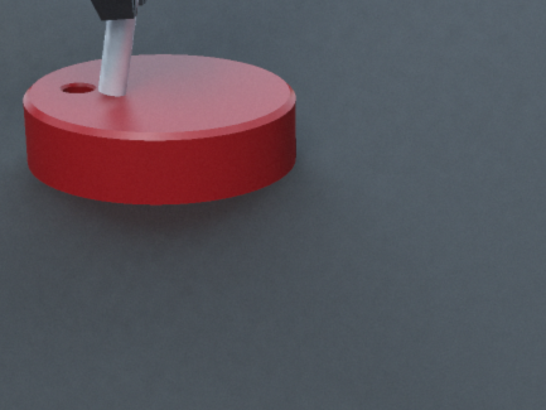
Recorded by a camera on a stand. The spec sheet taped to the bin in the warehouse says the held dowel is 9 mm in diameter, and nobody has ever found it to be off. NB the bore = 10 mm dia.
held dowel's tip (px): (112,91)
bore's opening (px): (77,88)
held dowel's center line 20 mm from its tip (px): (119,32)
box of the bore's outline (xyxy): [62, 83, 93, 92]
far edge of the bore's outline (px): (77,83)
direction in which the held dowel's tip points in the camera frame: [-0.21, 0.90, 0.39]
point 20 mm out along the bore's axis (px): (74,28)
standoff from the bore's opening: 0.9 mm
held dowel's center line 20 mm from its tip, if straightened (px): (109,31)
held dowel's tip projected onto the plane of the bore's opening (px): (112,94)

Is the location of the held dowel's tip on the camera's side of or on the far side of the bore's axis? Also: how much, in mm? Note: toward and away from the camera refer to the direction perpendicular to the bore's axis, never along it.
camera's side, 7.4 mm

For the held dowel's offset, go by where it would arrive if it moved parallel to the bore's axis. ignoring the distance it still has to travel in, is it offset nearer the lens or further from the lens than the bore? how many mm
nearer the lens, 7.4 mm

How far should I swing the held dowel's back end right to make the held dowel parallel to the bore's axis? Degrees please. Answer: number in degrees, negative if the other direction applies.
-10

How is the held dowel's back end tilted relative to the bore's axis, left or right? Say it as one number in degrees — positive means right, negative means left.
10
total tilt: 10 degrees
